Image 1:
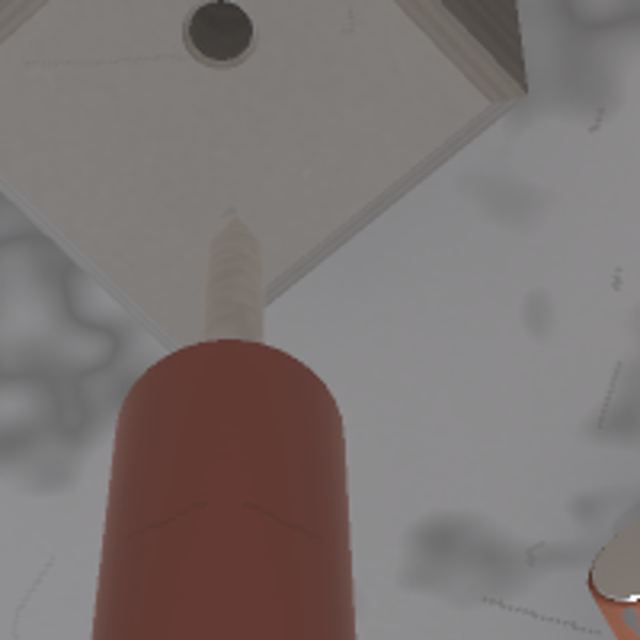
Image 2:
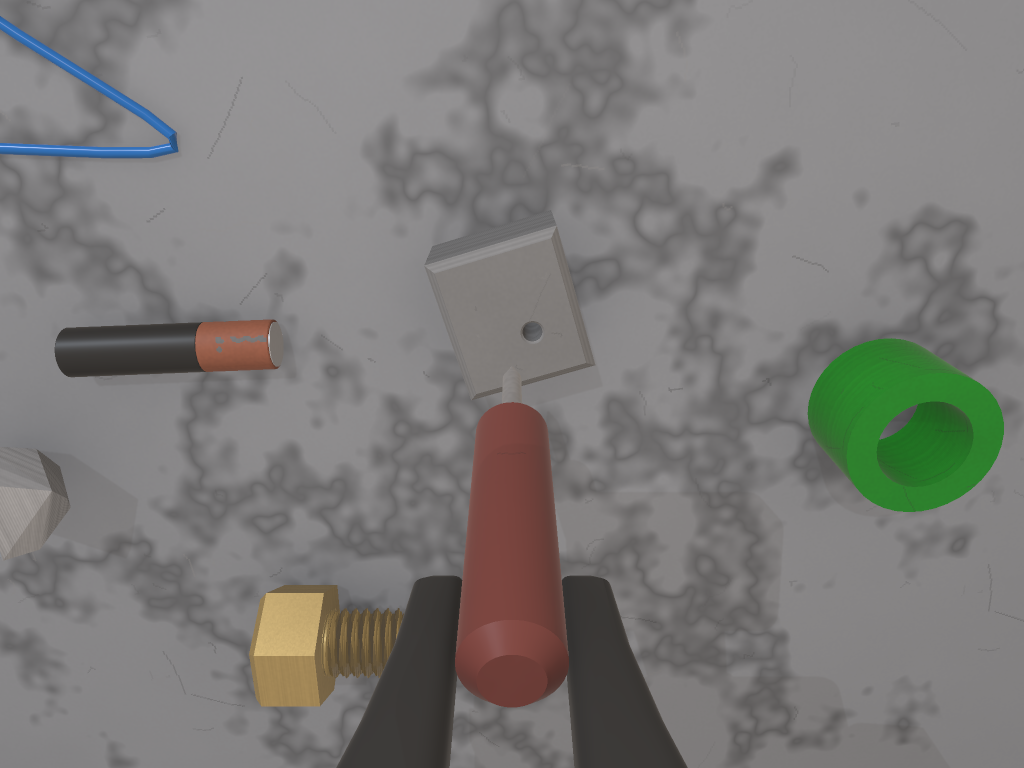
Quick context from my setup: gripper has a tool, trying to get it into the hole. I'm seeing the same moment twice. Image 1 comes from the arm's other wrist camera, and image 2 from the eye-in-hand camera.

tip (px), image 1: [236, 219]
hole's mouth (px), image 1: [220, 33]
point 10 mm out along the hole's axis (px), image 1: [208, 97]
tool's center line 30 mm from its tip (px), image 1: [227, 519]
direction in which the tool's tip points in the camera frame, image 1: [0.00, -0.42, 0.91]
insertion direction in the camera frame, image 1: [0.05, -0.43, 0.90]
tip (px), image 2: [512, 367]
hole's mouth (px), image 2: [532, 332]
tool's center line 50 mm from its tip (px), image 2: [512, 552]
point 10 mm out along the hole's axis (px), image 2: [534, 350]
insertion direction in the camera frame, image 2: [-0.01, -0.37, 0.93]
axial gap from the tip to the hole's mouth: 18.2 mm
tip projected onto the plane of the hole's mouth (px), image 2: [510, 333]
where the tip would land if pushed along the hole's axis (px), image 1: [254, 90]
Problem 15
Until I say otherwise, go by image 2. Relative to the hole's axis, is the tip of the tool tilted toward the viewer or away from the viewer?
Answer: toward
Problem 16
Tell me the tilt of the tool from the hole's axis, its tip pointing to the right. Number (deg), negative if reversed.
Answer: 1
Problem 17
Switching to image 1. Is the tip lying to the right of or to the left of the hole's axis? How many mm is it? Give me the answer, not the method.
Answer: right, 2.6 mm
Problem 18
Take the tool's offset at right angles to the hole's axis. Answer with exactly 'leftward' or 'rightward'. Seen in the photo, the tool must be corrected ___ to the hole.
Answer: leftward
